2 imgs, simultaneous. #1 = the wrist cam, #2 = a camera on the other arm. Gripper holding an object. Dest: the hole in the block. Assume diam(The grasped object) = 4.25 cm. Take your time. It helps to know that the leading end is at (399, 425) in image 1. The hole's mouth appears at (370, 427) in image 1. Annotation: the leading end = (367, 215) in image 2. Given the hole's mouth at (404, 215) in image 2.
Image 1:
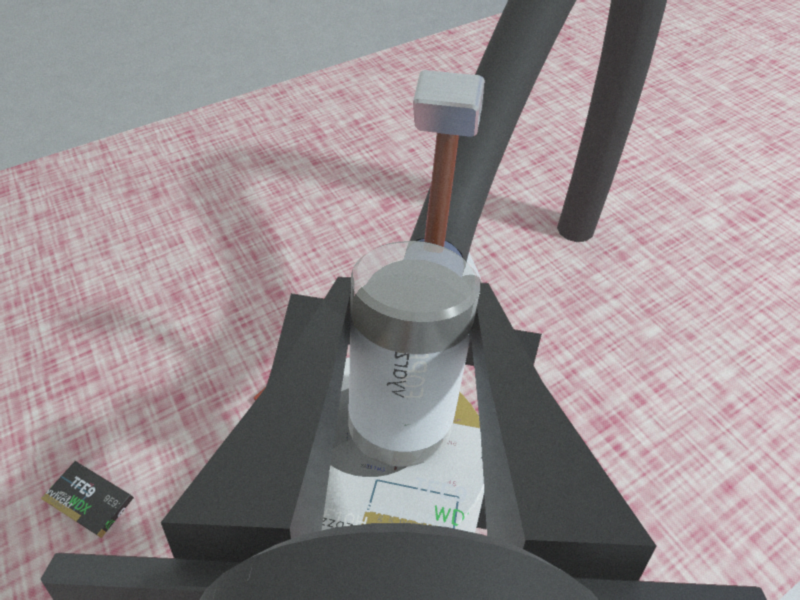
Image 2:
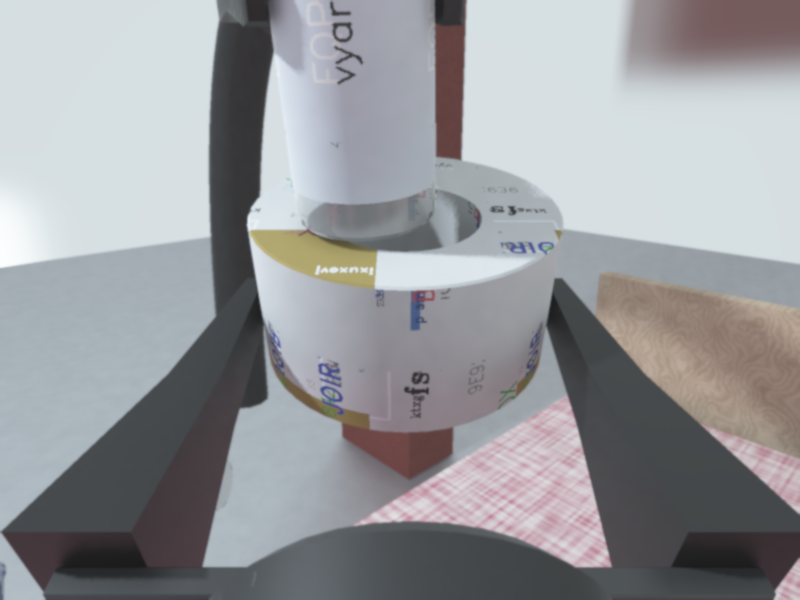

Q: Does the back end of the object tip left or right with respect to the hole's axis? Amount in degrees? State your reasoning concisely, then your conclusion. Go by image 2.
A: Leading end at (367, 215)
50 mm back along its center line: (354, 38)
If it were straight, that would be at (360, 39)
The difference has a component of 6.6 px left
At about 3.81 px/mm, that's 6.6 / 3.81 = 1.7 mm
Its back end leans asin(1.7 / 50) = 2° that way, so its leading end points right
=> left, 2 degrees
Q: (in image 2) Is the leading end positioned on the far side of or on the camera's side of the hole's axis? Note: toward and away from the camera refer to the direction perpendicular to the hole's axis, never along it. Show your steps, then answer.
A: Image 2: leading end at (367, 215), hole at (404, 215)
Image 1: leading end at (399, 425), hole at (370, 427)
Let g be the gap along the axis, d the offset away from image 2's camera, and s the offset to the right in image 2
s ≈ -11.7 mm
In image 2 it looks -0.1 mm out along the axis: 0.91 g + 0.42 d + 0.02 s = -0.1
In image 1 it looks 0.9 mm out along the axis: 0.65 g - 0.75 d + 0.16 s = 0.9
Solving: g = 1.3 mm, d = -2.5 mm
=> camera's side
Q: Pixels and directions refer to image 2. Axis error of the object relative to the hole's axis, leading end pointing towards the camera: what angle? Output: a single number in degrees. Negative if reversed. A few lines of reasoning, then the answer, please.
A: If it were straight, the object would be seen about 65° from end-on
It's seen about 68° from end-on
Its back end leans 68 - 65 = 3° away from the camera, so its leading end points towards the camera
=> 3
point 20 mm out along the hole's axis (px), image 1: (371, 393)
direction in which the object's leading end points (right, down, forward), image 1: [-0.07, 0.77, 0.63]
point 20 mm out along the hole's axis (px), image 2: (404, 153)
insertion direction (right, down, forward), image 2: [0.00, 0.84, 0.55]
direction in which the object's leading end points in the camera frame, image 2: [0.04, 0.86, 0.51]
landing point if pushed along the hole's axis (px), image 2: (367, 218)
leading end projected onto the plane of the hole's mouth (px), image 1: (399, 427)
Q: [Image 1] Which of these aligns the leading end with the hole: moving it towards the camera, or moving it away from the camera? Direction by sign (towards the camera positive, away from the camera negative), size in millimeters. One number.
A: 0.6
